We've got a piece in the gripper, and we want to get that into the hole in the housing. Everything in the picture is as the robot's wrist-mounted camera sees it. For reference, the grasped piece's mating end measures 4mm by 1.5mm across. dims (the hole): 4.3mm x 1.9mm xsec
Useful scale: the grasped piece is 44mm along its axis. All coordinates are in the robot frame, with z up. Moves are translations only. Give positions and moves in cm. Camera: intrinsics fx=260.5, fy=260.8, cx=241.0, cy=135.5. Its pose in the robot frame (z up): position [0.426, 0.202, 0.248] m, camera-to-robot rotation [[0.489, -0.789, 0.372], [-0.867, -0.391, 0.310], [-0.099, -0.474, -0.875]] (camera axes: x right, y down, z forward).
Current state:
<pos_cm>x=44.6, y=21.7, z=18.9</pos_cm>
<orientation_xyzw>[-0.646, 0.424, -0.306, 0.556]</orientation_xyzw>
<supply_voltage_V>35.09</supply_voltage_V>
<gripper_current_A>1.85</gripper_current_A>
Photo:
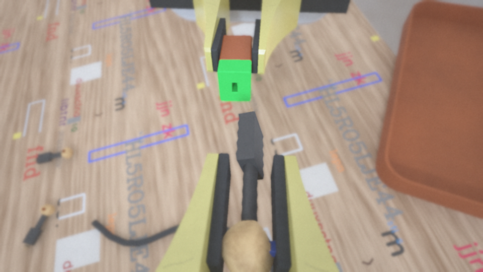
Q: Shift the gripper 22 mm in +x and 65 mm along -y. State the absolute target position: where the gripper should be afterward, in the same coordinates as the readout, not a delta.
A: x=46.8, y=15.2, z=18.9

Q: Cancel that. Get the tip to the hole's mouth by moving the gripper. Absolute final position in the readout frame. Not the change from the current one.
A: x=45.8, y=23.2, z=17.7
